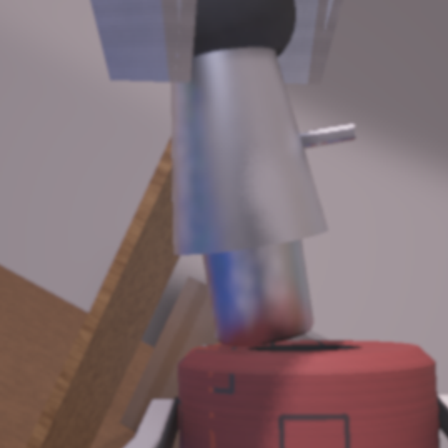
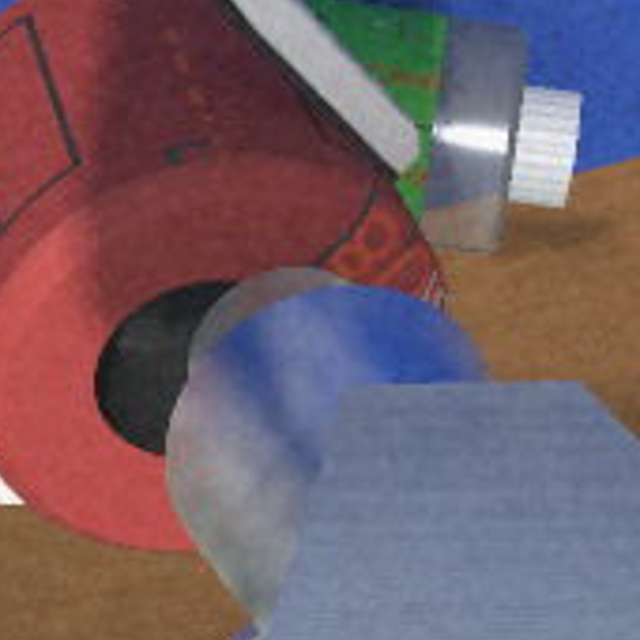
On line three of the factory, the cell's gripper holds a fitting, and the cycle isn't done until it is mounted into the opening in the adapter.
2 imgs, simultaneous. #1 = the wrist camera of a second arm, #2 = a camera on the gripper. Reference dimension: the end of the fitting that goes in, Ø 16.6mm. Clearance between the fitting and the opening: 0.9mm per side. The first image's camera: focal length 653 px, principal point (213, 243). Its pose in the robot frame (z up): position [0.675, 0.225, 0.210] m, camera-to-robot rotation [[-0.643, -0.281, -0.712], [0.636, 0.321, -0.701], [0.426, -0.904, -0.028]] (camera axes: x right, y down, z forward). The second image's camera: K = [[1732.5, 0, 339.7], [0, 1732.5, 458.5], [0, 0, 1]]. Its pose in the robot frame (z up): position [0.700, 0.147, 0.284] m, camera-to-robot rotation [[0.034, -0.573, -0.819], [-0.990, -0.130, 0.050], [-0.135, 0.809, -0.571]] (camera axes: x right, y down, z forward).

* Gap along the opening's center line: 2 mm
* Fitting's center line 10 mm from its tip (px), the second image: (316, 412)
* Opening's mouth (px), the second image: (204, 372)
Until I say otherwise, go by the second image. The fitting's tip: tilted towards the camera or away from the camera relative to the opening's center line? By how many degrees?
12° away
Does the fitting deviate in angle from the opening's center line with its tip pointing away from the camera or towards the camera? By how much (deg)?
12° away
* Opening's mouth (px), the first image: (304, 347)
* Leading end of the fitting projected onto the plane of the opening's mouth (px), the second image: (278, 340)
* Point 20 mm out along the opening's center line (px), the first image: (299, 224)
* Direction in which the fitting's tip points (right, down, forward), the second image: [-0.26, -0.47, 0.84]
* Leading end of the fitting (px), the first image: (265, 333)
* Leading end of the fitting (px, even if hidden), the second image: (285, 357)
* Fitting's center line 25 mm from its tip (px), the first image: (241, 183)
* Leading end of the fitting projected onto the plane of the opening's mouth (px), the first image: (265, 347)
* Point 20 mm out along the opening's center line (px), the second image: (265, 535)
